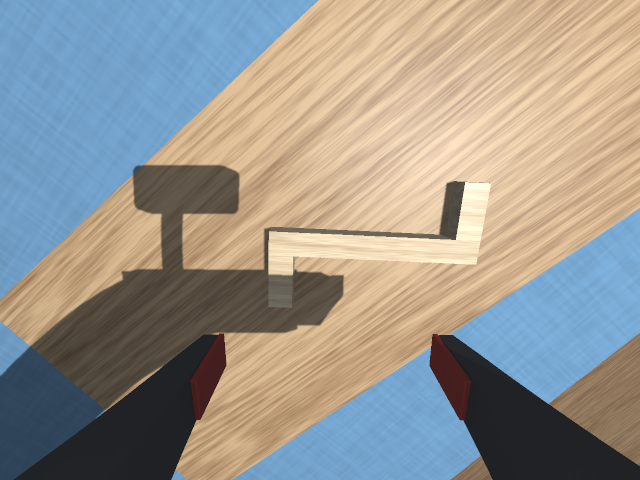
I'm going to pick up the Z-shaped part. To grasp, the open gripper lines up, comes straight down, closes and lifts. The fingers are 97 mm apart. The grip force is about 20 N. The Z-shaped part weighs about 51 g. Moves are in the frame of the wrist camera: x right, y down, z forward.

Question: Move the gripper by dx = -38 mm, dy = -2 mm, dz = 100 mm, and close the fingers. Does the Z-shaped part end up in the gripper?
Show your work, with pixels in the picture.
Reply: Open fingertips: (218, 301) and (337, 301)
Their height above the table: 14 mm
Way in: clear.
The fingers overlap it by 4 mm from their tips.
Width at the pads: 19 mm
Once gripped, the pads press on it head-on.
Weight: about 51 g
Center of mass: (371, 245), 86 mm horizontally from the middle of where it's gripped
The pads can hold that.
Answer: Yes
